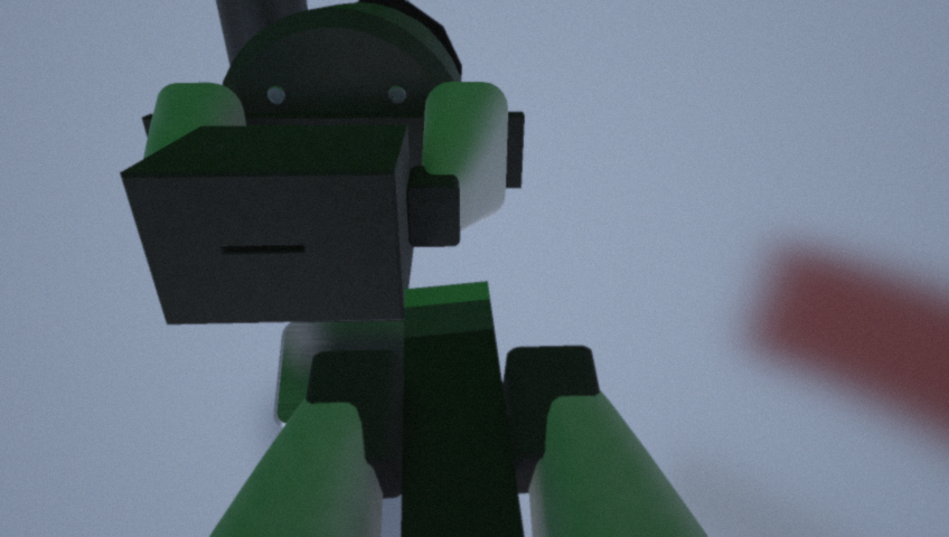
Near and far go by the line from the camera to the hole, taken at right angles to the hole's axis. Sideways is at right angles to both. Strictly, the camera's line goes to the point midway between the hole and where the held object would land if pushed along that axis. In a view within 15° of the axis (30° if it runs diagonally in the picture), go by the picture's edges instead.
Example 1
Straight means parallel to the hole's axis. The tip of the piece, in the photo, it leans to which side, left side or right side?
left

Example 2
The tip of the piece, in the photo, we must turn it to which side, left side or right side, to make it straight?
right

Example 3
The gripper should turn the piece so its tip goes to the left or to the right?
So the tip goes to the right.

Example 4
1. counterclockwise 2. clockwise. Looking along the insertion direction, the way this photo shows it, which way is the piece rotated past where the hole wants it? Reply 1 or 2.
1

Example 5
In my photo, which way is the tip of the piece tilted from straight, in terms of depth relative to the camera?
Toward the camera

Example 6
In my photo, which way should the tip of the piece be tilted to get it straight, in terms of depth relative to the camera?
Away from the camera

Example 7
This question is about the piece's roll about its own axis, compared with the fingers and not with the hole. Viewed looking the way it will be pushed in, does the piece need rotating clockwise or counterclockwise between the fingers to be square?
clockwise

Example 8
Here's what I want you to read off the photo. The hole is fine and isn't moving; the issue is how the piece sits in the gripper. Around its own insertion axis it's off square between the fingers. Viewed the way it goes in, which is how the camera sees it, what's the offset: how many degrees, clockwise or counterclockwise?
4 degrees counterclockwise

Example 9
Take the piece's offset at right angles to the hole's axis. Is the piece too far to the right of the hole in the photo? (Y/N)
Y

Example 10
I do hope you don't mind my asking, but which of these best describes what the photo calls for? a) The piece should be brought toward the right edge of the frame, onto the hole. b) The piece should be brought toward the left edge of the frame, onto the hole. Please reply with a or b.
b

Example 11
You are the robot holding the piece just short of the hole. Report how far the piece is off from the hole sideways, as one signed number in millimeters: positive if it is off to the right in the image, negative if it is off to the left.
+30.5 mm
